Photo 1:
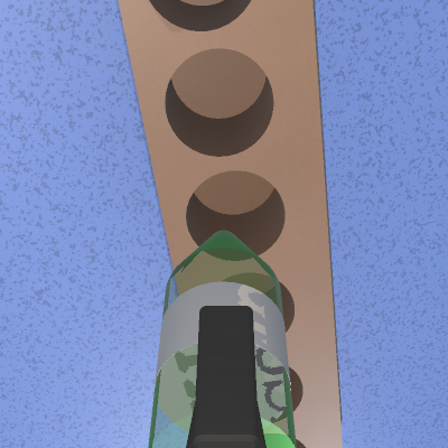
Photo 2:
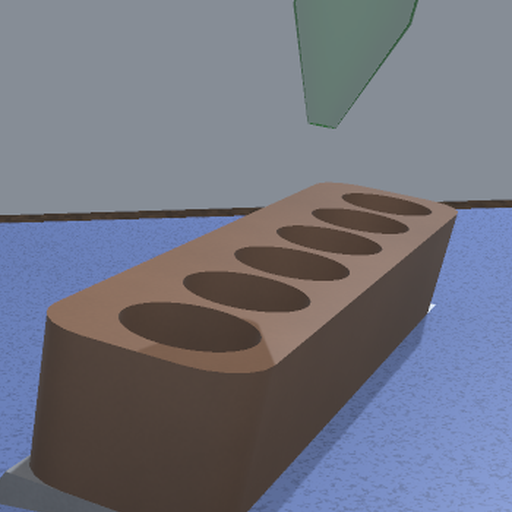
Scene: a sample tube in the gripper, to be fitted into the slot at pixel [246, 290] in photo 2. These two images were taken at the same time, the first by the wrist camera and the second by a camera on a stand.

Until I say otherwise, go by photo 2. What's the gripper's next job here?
Swing the sample tube's rear end 2° left and 3° to the near side, pivoting on its tip. Move the sample tube 7.3 mm left and 18.3 mm to the near side. Then guide it straight in.
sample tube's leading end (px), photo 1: [223, 241]
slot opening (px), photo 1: [219, 104]
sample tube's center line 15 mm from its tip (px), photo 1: [223, 282]
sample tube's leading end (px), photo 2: [321, 125]
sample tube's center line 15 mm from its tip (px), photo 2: [344, 41]
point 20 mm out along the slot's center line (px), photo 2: [268, 185]
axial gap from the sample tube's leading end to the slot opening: 29.2 mm
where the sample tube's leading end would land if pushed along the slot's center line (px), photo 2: [288, 273]
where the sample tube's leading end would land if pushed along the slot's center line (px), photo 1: [222, 185]
